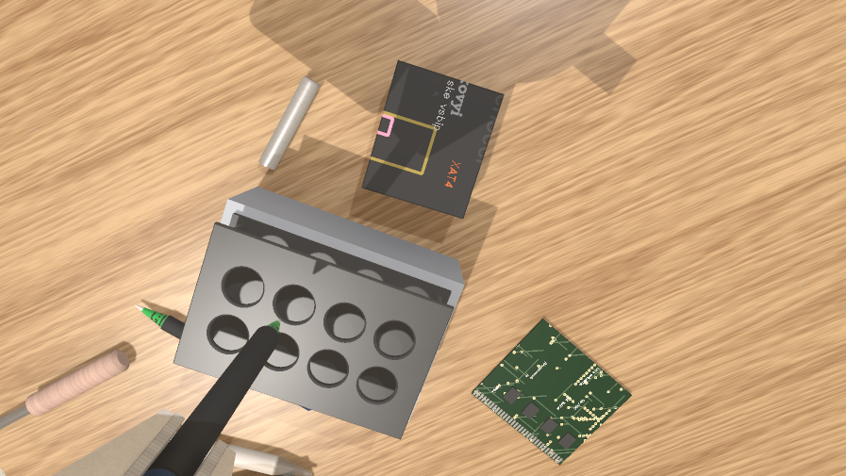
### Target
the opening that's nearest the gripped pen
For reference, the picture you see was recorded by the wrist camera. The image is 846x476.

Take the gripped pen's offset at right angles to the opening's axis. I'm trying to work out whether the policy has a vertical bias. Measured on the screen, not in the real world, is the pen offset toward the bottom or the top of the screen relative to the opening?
Top
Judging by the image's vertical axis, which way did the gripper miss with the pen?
Up
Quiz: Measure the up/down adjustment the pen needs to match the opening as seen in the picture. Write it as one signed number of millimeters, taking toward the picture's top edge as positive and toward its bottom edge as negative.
-2.5 mm
